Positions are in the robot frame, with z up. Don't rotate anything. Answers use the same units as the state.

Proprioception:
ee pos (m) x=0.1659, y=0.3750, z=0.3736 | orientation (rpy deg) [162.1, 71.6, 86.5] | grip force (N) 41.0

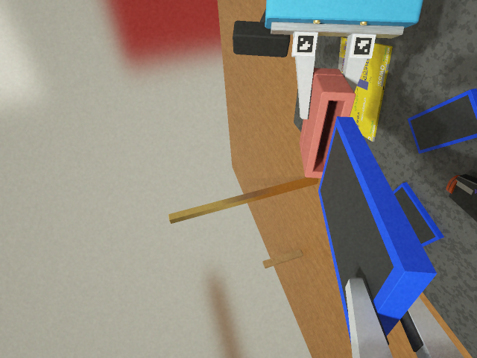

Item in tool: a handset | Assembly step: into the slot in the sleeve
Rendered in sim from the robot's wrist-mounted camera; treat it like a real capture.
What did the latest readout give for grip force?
41.0 N

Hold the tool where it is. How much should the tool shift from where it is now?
x=0.0000, y=0.0000, z=0.0000
